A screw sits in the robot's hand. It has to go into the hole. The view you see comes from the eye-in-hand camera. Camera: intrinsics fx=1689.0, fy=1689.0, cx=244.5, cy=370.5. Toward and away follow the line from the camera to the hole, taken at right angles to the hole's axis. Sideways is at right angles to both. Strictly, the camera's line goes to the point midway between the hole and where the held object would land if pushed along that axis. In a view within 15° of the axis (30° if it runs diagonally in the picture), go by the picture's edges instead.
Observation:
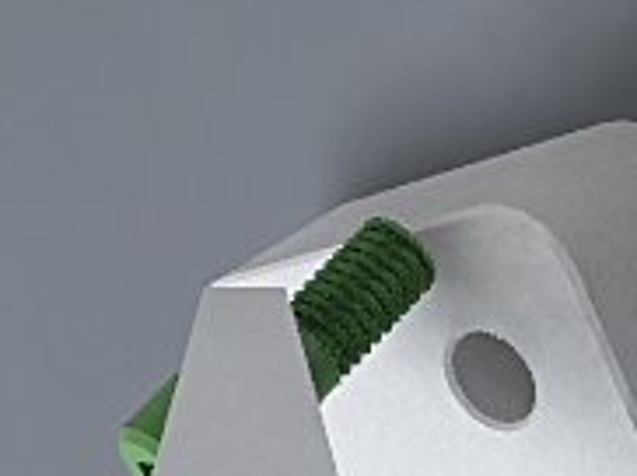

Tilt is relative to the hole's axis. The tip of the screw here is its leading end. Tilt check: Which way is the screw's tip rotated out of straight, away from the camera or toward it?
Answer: The tip is rotated 16° toward the camera.

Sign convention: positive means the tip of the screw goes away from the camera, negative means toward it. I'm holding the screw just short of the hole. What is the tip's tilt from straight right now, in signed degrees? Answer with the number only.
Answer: -16

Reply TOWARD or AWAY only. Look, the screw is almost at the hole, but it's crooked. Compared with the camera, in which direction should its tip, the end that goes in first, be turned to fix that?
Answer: AWAY

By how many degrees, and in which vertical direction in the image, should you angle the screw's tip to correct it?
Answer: 11° down

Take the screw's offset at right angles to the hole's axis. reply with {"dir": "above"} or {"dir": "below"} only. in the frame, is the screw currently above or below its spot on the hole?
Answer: {"dir": "above"}
